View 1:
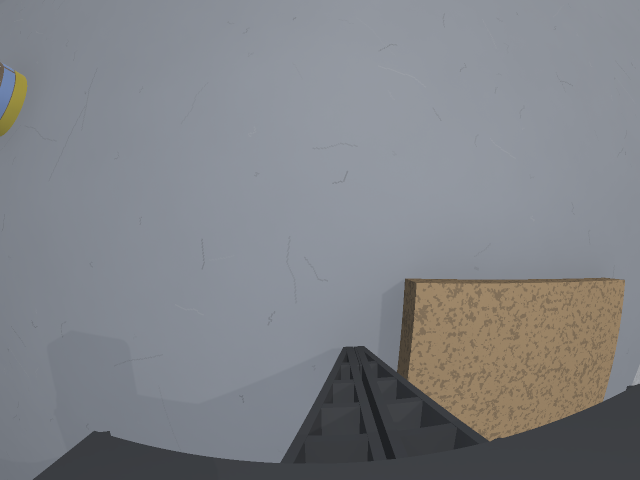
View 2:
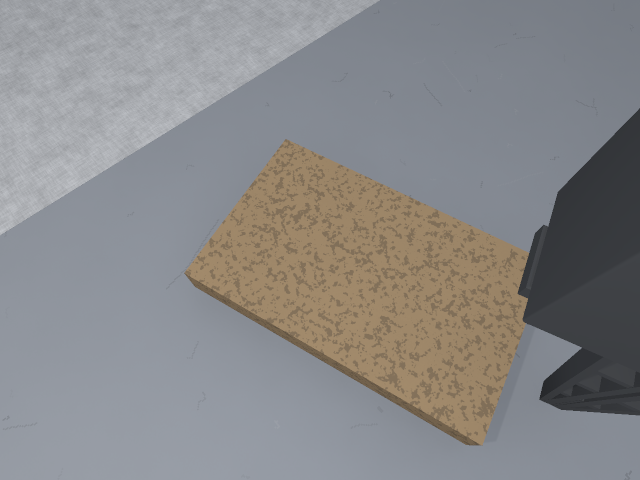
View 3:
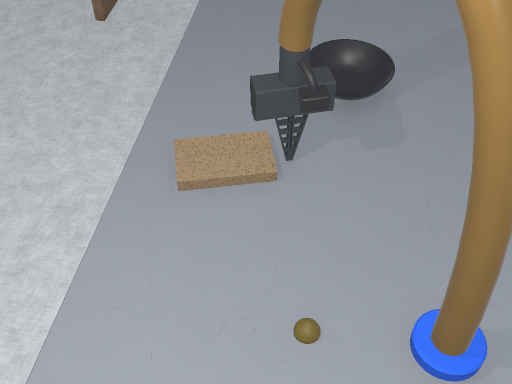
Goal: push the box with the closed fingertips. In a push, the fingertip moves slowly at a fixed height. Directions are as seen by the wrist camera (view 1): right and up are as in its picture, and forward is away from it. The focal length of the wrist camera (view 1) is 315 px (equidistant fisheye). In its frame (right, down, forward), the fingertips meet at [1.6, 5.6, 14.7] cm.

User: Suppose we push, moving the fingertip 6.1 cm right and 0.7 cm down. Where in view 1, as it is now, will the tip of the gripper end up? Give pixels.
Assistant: [465, 360]

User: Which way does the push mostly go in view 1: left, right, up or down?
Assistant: right

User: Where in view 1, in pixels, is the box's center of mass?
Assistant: [526, 362]

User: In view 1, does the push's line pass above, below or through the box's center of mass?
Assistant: Through it

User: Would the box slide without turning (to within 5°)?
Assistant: Yes.

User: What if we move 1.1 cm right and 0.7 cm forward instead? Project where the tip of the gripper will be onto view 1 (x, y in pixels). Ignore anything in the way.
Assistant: [373, 350]

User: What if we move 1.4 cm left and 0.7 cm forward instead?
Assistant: [325, 350]

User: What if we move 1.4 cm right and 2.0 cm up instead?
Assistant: [383, 315]
